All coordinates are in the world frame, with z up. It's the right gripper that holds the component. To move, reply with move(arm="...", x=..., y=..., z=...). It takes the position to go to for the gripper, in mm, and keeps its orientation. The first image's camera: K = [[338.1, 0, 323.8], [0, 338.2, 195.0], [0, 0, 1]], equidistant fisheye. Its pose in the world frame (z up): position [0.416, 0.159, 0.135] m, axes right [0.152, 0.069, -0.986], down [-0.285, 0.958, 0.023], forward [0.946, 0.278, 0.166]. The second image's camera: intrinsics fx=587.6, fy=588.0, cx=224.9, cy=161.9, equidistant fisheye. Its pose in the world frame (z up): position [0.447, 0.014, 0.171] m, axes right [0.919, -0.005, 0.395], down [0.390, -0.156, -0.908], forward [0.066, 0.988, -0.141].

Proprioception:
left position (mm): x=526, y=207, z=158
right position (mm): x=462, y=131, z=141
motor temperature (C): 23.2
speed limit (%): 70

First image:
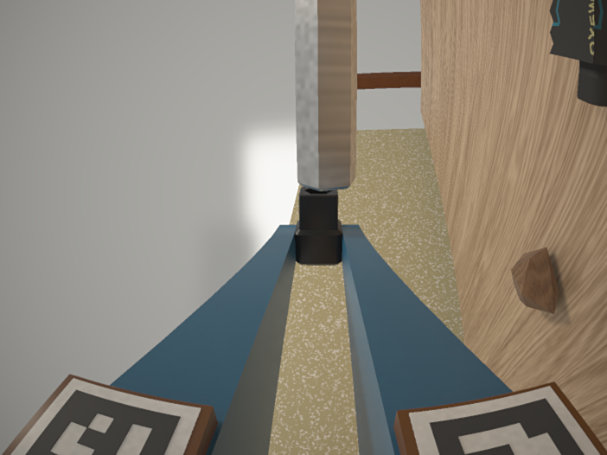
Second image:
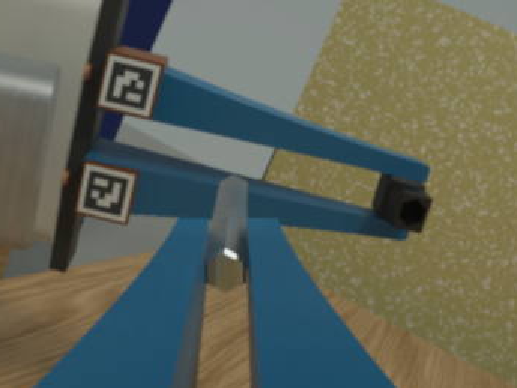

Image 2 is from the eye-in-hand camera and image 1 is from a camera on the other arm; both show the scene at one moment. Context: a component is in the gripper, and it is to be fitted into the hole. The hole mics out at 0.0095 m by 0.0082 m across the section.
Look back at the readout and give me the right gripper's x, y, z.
x=462, y=131, z=141
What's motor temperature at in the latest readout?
23.2 C
